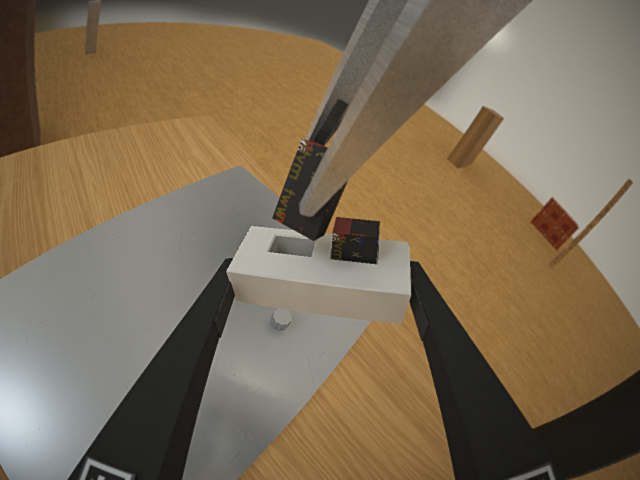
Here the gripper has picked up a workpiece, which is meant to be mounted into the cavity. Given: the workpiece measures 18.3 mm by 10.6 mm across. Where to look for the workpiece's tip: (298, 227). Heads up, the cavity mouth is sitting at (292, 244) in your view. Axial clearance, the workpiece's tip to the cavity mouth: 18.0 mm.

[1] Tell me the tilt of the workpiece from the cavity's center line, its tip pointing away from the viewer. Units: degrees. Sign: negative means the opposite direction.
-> -16
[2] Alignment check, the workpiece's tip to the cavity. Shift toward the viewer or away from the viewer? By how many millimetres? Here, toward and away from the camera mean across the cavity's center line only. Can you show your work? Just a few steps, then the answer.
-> Tip at (298, 227), cavity at (292, 244)
Gap along the axis ≈ 18.0 mm
Pushed straight in, it lands at (301, 261)
Its miss has a component of 16.9 px toward the viewer
Scale that way ≈ 1.58 px/mm
Offset = 16.9 / 1.58 = 10.7 mm
So: 10.7 mm away
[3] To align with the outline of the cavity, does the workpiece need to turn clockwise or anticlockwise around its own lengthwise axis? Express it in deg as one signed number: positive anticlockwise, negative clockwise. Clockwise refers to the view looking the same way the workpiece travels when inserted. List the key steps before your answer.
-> Across its tip, its midline runs from (279, 216) to (319, 238)
Matched to the cavity, that would run from (276, 217) to (320, 236)
So it's rolled about 17° clockwise
So: 17
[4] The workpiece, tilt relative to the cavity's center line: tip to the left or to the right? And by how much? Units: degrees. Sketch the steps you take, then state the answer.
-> Tip at (298, 227)
10 mm back along its center line: (308, 203)
If it were straight, that would be at (296, 205)
The difference has a component of 11.5 px to the right
At about 2.75 px/mm, that's 11.5 / 2.75 = 4.2 mm
Its back end leans asin(4.2 / 10) = 25° that way, so its tip points to the left
So: 25° left
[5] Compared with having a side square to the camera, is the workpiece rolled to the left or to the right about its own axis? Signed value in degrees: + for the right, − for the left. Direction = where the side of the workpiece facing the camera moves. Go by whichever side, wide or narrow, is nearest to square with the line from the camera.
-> -20
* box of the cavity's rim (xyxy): [268, 234, 316, 256]
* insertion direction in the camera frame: [0.02, 0.76, 0.65]
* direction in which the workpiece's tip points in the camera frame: [-0.37, 0.86, 0.35]
